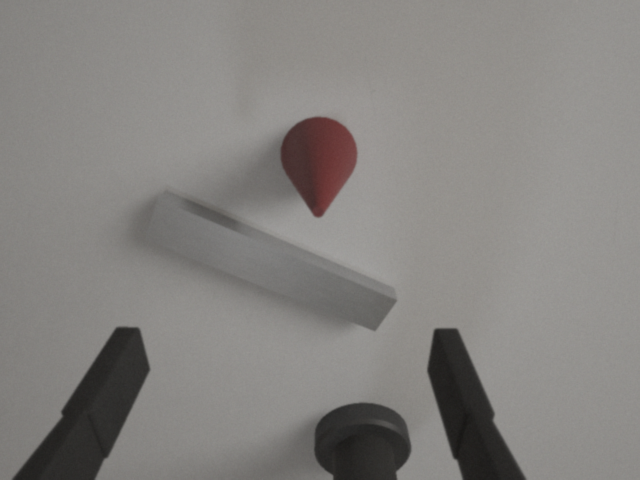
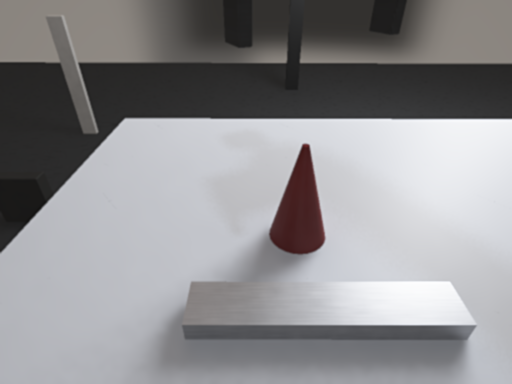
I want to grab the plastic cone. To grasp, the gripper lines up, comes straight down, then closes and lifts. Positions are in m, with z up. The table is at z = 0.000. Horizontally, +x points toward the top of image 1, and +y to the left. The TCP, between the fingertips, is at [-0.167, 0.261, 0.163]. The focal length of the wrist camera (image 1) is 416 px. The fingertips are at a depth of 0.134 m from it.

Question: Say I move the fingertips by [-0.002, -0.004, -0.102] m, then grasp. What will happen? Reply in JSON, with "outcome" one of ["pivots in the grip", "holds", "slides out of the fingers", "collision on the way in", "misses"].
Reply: {"outcome": "slides out of the fingers"}

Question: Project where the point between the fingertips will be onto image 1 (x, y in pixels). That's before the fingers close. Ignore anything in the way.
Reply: [309, 218]
